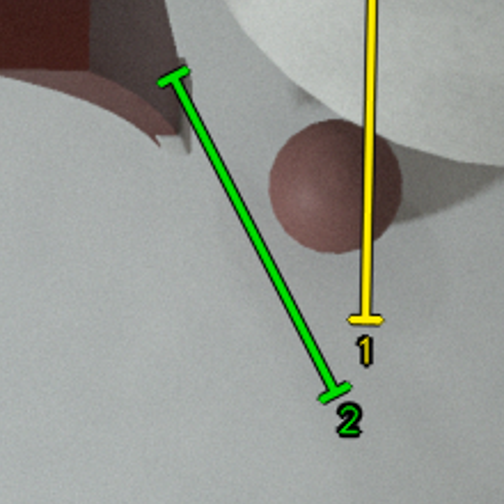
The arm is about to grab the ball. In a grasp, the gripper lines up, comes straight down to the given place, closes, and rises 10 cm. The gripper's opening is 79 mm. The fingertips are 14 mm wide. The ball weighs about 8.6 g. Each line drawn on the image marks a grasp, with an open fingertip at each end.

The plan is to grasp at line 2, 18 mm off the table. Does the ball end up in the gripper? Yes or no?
No
